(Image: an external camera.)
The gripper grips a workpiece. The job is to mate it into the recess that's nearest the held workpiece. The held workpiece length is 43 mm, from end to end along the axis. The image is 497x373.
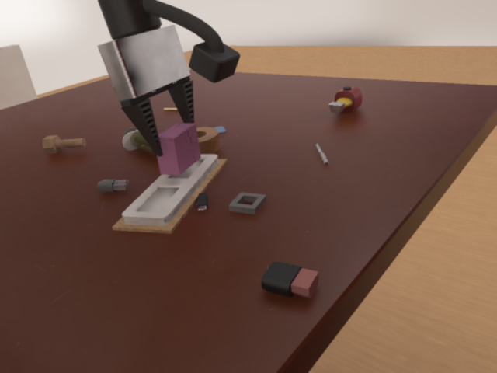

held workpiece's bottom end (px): (181, 166)
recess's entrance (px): (186, 167)
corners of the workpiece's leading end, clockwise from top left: (161, 174), (183, 157), (200, 158), (179, 175)
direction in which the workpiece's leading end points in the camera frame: [0.10, 0.90, 0.42]
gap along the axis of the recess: 7.6 mm
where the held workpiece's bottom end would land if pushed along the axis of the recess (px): (182, 172)

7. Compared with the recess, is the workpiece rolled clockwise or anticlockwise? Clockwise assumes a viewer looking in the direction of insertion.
clockwise

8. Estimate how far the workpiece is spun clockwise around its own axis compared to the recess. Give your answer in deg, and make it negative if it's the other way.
4

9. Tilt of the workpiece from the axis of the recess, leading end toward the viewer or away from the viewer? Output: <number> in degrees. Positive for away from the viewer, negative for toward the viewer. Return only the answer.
-1

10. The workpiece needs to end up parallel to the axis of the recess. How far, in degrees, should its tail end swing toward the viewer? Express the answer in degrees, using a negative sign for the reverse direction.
1

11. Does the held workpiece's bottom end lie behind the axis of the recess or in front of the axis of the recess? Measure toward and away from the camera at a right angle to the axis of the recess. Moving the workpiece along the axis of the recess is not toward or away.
in front

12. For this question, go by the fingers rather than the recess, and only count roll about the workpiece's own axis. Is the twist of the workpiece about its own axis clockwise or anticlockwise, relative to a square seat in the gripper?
anticlockwise

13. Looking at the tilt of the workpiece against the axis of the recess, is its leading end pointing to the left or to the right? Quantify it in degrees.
2° left
